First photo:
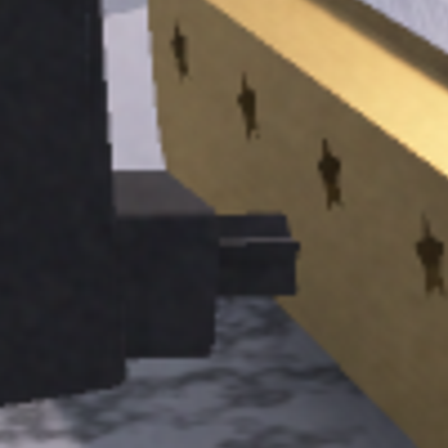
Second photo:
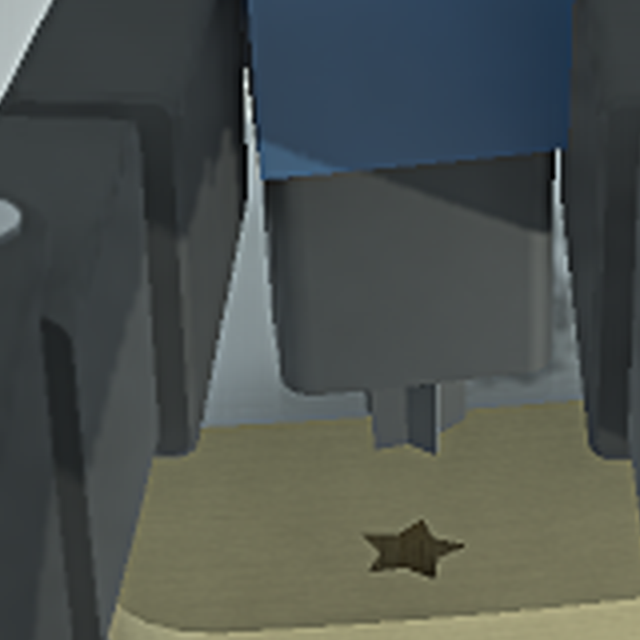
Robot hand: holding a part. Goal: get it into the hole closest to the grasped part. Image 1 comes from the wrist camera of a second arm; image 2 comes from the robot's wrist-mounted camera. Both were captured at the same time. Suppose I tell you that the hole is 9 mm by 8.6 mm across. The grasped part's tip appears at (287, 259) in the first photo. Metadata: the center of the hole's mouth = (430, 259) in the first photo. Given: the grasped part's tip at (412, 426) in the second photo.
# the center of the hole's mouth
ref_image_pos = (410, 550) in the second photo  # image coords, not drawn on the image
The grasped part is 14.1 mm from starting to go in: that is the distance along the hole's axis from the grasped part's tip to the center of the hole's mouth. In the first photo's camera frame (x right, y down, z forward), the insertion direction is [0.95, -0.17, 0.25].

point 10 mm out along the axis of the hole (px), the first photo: (331, 276)
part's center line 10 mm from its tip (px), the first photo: (185, 261)
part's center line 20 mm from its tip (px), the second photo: (405, 226)
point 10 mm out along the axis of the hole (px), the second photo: (407, 453)
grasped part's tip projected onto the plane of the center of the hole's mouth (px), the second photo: (417, 565)
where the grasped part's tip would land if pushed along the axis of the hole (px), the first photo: (428, 236)
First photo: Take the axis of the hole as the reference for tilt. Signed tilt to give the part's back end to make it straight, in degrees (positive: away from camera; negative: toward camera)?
+4°
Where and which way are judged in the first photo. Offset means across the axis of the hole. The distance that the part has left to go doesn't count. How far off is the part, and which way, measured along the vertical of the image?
2 mm toward the top
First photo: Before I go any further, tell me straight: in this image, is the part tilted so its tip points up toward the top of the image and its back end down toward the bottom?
No
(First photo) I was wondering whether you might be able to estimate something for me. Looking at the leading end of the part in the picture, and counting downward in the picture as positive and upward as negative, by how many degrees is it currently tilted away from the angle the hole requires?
+8°
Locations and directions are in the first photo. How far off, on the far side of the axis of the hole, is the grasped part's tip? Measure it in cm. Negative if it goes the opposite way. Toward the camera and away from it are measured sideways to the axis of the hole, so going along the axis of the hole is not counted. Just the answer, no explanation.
0.0
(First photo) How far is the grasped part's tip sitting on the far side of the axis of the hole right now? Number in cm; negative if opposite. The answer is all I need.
0.0
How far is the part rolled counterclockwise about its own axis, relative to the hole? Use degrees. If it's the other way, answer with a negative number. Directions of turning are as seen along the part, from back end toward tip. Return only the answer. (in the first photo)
2
